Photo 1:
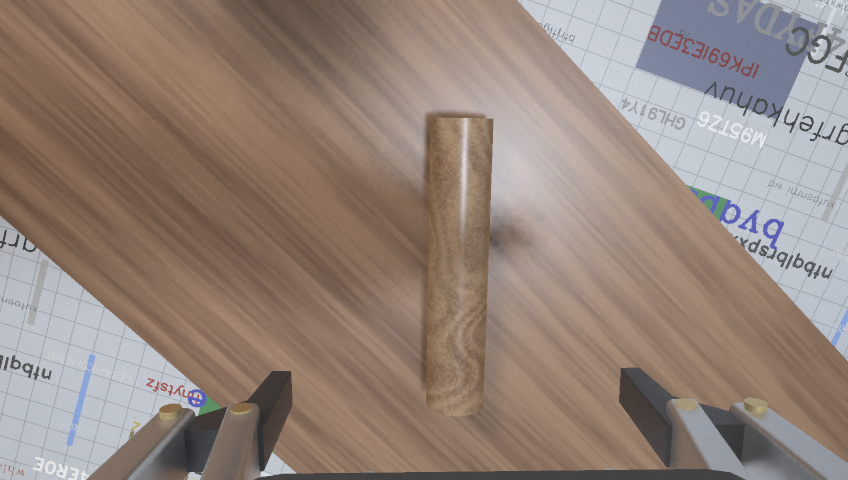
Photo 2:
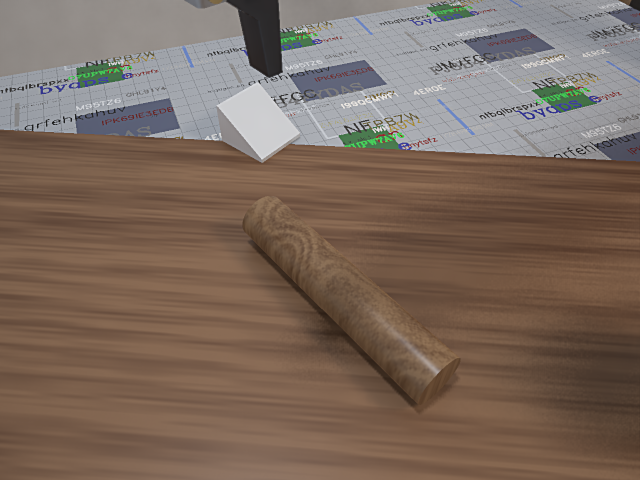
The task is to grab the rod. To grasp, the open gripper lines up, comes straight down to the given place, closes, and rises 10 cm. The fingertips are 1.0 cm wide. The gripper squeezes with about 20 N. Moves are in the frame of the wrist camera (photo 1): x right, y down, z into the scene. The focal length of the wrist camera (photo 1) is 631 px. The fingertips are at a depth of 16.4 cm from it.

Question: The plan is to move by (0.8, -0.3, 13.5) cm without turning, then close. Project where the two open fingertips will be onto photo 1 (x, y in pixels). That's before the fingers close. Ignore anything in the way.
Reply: (368, 314) and (547, 313)

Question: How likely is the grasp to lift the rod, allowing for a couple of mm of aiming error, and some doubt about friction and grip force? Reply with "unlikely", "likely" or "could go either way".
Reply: could go either way
